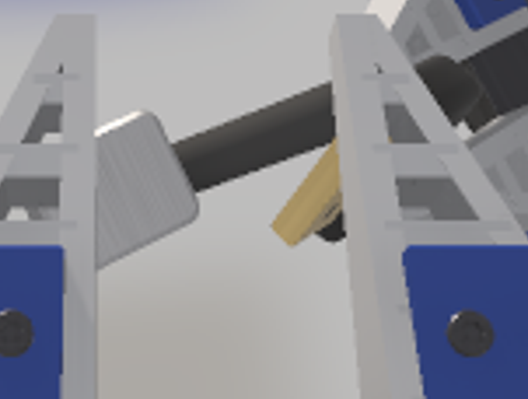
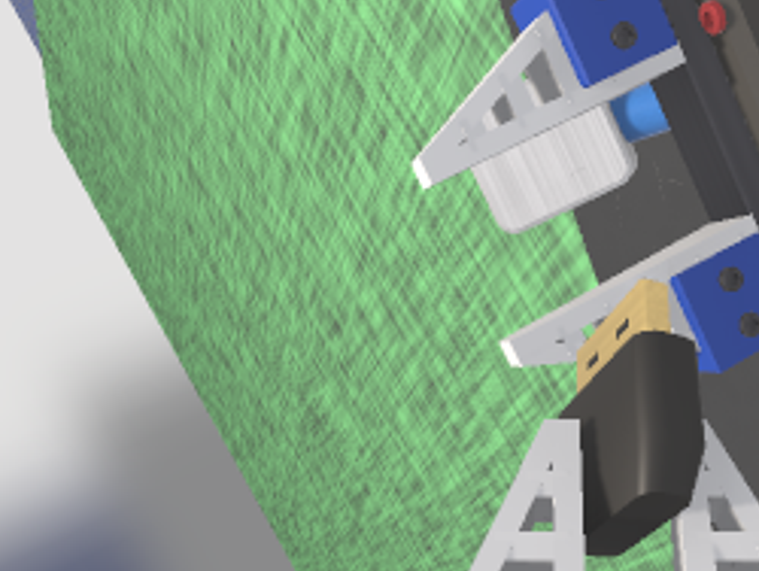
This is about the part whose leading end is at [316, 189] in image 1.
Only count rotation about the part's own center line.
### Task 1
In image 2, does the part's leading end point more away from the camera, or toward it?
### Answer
away

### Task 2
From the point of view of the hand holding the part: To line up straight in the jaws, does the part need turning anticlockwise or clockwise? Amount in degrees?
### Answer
anticlockwise, 23°
